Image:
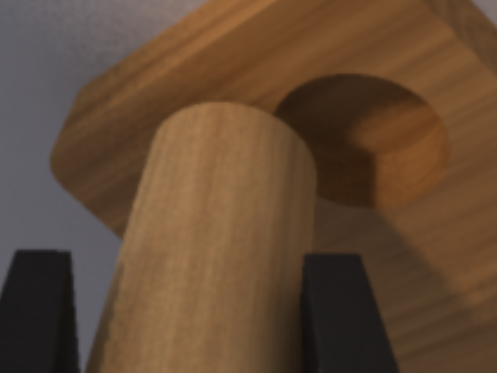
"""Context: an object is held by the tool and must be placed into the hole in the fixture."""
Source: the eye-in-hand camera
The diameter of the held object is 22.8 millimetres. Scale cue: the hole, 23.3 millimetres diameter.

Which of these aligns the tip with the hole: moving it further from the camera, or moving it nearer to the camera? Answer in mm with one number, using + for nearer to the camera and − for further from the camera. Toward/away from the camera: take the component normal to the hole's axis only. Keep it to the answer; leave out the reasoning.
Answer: 7.0
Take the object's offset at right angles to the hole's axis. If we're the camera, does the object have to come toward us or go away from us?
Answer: toward us
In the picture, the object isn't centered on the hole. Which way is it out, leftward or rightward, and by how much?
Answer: Leftward, 16.1 mm
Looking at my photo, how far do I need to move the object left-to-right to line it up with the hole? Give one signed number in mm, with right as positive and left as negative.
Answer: +16.1 mm
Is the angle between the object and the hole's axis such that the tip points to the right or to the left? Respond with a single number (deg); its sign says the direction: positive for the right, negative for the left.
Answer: -1
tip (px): (232, 167)
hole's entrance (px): (358, 143)
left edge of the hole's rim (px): (270, 127)
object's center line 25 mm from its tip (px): (200, 341)
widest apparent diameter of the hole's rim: 182 px
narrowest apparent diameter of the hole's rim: 132 px
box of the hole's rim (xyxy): [270, 73, 450, 208]
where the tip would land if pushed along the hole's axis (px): (233, 159)
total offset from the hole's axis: 17.5 mm
